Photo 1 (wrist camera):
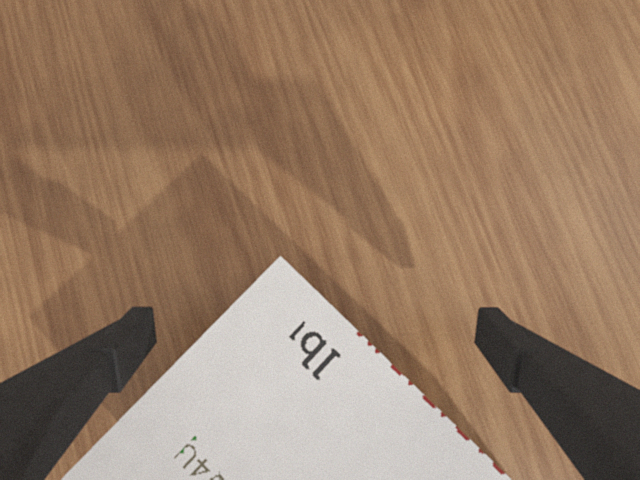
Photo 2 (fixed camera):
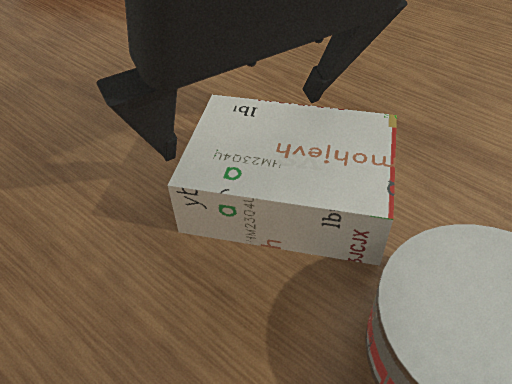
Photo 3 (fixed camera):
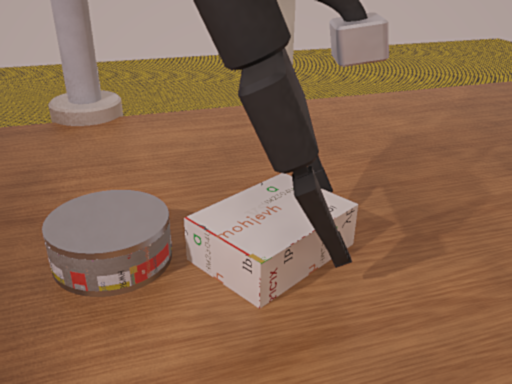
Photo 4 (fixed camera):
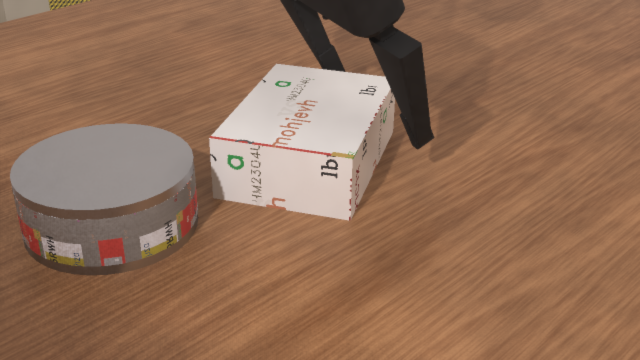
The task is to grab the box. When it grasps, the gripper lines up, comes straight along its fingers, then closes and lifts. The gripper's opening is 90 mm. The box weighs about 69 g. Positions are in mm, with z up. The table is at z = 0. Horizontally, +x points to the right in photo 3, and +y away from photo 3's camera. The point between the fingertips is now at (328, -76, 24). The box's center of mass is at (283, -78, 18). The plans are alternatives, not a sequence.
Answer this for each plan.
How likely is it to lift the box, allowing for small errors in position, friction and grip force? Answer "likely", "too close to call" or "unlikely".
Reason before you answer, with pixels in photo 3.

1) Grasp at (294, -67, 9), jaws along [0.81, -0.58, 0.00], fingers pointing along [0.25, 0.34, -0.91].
Open fingertips: (239, 215) and (338, 254)
Their height above the table: 9 mm
Way in: clear.
The fingers overlap it by 32 mm from their tips.
Width at the pads: 77 mm
Once gripped, the pads press on it about 10° from head-on.
Weight: about 69 g
Center of mass: (272, 231)
The pads can hold that.
Answer: likely

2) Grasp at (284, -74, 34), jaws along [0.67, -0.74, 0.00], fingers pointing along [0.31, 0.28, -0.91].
Open fingertips: (234, 188) and (320, 235)
Their height above the table: 34 mm
Way in: clear.
The fingers overlap it by 4 mm from their tips.
Width at the pads: 74 mm
Once gripped, the pads press on it about 5° from head-on.
Weight: about 69 g
Center of mass: (272, 231)
The pads can hold that.
Answer: likely

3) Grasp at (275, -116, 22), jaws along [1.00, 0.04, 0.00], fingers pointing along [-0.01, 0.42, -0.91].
Open fingertips: (194, 257) and (329, 255)
Their height above the table: 22 mm
Way in: clear.
The fingers overlap it by 17 mm from their tips.
They meet a corner or a slope.
That's too steep for friction to hold.
Answer: unlikely

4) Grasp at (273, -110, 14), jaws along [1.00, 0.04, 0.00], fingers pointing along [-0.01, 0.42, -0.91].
Open fingertips: (193, 262) and (324, 260)
Their height above the table: 14 mm
Way in: clear.
The fingers overlap it by 26 mm from their tips.
They meet a corner or a slope.
That's too steep for friction to hold.
Answer: unlikely

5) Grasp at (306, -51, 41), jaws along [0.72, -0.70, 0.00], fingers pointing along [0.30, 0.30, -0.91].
Open fingertips: (260, 168) and (351, 207)
Their height above the table: 41 mm
Way in: clear.
Between the pads: nothing. They close 4 mm short of it.
Answer: unlikely

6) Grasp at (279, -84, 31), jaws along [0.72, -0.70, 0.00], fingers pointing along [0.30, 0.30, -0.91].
Open fingertips: (225, 198) and (317, 246)
Their height above the table: 31 mm
Way in: clear.
The fingers overlap it by 7 mm from their tips.
Width at the pads: 74 mm
Once gripped, the pads press on it head-on.
Weight: about 69 g
Center of mass: (272, 231)
The pads can hold that.
Answer: likely
